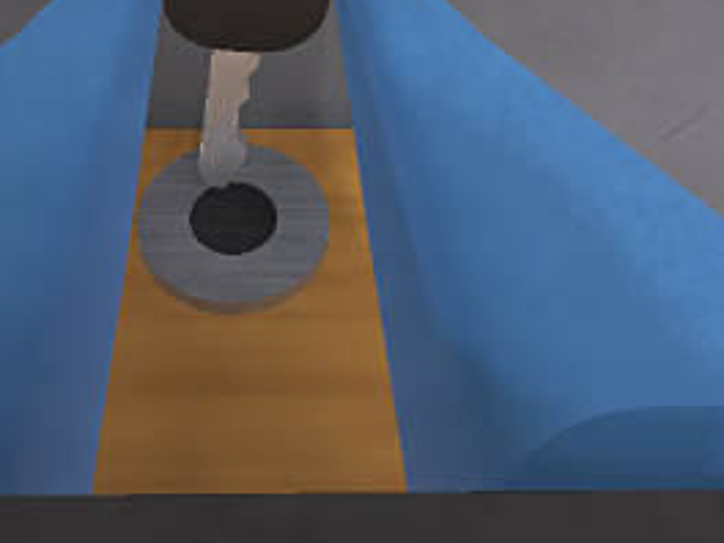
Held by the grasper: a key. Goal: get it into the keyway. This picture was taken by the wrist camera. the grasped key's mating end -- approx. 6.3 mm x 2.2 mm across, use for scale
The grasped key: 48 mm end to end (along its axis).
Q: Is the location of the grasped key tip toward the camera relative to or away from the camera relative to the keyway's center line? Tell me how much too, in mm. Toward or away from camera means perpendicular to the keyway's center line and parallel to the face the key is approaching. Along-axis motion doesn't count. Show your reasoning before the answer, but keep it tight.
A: Leading end at (219, 181), keyway at (233, 217)
Gap along the axis ≈ 1.5 mm
Pushed straight in, it lands at (219, 187)
Its miss has a component of 30.2 px away from the camera
Scale that way ≈ 5.78 px/mm
Offset = 30.2 / 5.78 = 5.2 mm
So: Away, 5.2 mm
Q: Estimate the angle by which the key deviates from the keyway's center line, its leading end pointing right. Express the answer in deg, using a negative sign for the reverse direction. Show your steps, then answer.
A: Leading end at (219, 181)
30 mm back along its center line: (240, 29)
If it were straight, that would be at (215, 30)
The difference has a component of 25.7 px right
At about 7.92 px/mm, that's 25.7 / 7.92 = 3.2 mm
Its tail end leans asin(3.2 / 30) = 6° that way, so its leading end points left
So: -6
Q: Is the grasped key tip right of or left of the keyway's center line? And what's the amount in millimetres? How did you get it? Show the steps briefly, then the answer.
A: Leading end at (219, 181), keyway at (233, 217)
Gap along the axis ≈ 1.5 mm
Pushed straight in, it lands at (219, 187)
Its miss has a component of 13.5 px left
Scale that way ≈ 7.06 px/mm
Offset = 13.5 / 7.06 = 1.9 mm
So: Left, 1.9 mm
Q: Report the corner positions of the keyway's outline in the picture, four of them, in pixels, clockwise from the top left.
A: (210, 210), (256, 210), (256, 224), (209, 224)
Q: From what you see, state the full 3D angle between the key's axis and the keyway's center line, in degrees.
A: 6°
